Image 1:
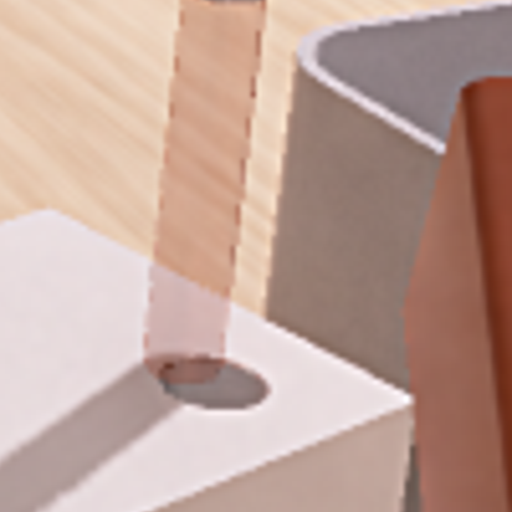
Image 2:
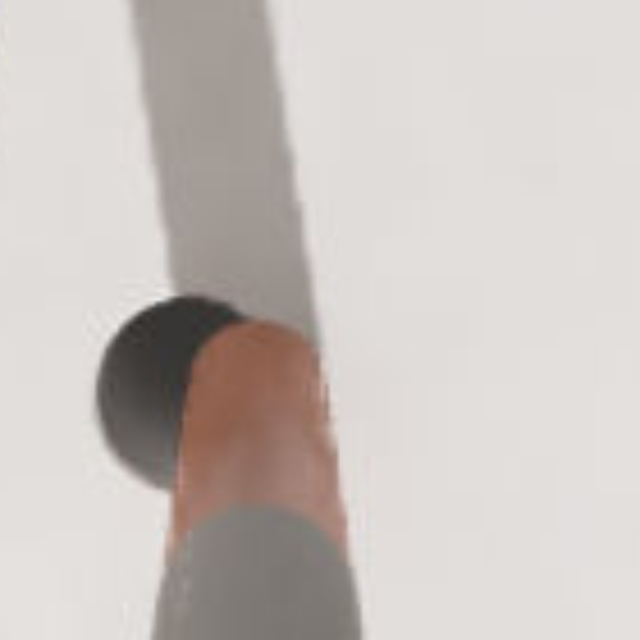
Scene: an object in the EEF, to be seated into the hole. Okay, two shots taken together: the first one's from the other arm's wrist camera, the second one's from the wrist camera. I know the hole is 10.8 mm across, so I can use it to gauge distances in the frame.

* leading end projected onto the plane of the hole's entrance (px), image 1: [181, 369]
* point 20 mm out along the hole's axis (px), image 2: [175, 479]
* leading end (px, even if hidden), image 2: [258, 389]
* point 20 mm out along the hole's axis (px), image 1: [235, 203]
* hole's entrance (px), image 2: [187, 392]
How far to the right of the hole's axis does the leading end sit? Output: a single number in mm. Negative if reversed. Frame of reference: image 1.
-3.5
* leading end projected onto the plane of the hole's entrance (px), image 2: [258, 388]
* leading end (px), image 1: [181, 367]
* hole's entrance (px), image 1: [214, 383]
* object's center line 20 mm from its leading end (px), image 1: [201, 188]
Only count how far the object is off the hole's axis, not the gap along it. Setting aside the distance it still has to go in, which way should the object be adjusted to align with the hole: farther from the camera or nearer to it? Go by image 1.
Nearer
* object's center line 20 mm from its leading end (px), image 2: [258, 476]
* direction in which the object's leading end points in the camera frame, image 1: [-0.08, 0.94, 0.33]
